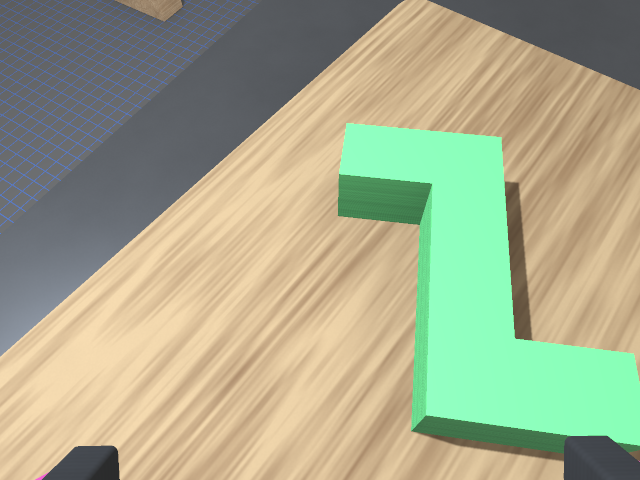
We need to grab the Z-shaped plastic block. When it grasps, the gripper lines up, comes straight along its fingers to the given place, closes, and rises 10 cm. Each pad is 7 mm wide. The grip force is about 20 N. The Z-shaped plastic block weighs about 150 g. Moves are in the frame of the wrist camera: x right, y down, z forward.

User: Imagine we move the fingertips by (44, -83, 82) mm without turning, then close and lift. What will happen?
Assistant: The fingers miss it, and close on air.
